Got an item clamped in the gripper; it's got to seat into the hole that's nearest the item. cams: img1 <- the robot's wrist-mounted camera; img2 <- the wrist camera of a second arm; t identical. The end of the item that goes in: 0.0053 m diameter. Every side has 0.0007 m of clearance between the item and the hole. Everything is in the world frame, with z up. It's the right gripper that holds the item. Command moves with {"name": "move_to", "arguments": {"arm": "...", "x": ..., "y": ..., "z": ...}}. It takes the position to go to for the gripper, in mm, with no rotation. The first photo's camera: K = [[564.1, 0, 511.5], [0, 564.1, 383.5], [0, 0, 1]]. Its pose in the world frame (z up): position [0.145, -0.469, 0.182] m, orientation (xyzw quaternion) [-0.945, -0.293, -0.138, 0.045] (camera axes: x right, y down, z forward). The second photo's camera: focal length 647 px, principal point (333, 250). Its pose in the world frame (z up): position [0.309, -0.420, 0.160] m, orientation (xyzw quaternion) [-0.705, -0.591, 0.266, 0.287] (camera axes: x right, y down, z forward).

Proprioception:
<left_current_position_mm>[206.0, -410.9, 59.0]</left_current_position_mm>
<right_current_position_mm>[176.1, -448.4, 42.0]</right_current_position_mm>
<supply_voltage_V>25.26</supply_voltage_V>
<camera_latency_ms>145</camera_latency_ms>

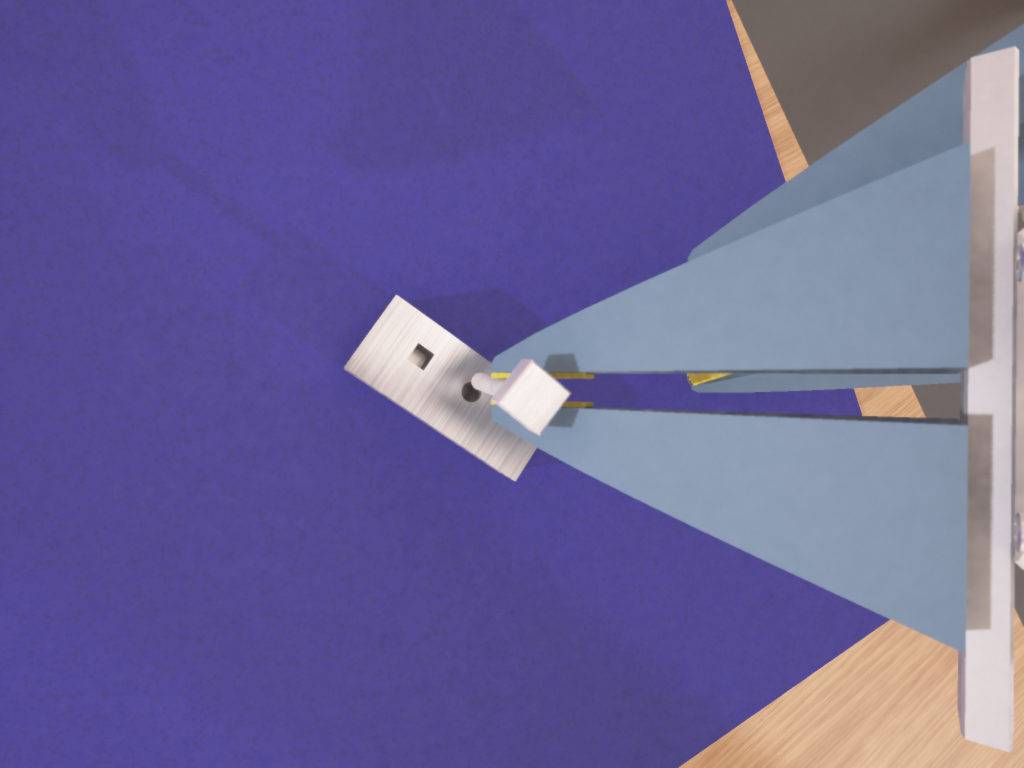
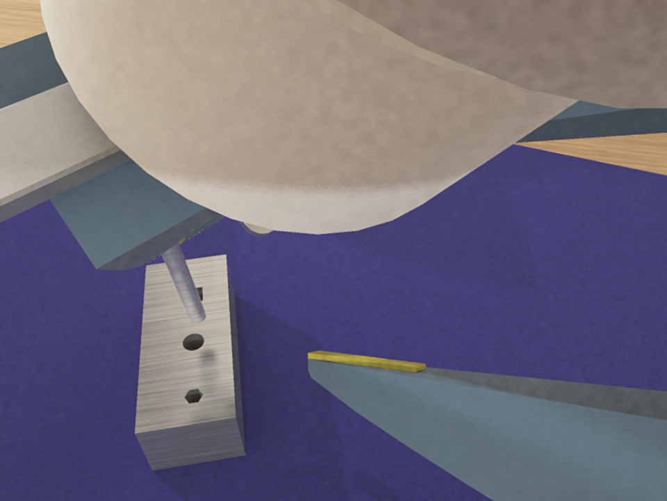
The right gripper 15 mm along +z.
{"name": "move_to", "arguments": {"arm": "right", "x": 176.1, "y": -448.4, "z": 57.0}}

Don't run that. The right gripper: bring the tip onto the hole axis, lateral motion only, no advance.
{"name": "move_to", "arguments": {"arm": "right", "x": 177.6, "y": -451.4, "z": 42.0}}
